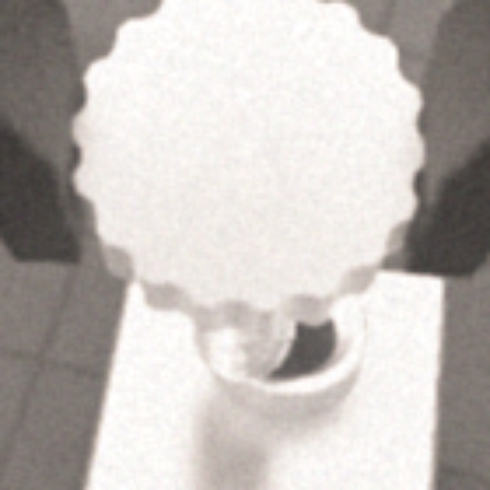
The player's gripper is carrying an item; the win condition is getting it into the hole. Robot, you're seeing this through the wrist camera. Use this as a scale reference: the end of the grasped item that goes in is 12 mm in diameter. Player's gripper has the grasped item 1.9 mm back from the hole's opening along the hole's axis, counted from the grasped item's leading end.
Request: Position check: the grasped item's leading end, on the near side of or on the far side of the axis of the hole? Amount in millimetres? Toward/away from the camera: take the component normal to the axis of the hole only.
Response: 3 mm to the near side
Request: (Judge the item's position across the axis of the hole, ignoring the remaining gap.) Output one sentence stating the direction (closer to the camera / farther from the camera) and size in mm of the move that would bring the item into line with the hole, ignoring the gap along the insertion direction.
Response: Move it 3 mm farther from the camera.
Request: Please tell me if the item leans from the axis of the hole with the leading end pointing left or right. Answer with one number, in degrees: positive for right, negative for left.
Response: 0
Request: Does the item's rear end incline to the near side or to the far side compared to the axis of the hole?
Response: near side
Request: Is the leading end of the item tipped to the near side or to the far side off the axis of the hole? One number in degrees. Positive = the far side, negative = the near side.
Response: 19
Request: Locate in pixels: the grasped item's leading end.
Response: [241, 334]
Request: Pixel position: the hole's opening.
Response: [288, 323]
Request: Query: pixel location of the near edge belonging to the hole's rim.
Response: [284, 366]
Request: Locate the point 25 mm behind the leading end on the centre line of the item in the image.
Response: [244, 264]
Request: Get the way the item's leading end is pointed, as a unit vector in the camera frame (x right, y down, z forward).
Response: [0.00, 0.25, 0.97]
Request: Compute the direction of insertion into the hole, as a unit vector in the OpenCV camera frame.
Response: [-0.03, 0.55, 0.84]
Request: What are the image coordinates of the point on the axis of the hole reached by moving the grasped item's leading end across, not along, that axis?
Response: [289, 314]
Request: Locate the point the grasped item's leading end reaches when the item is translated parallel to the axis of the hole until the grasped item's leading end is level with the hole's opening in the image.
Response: [241, 343]
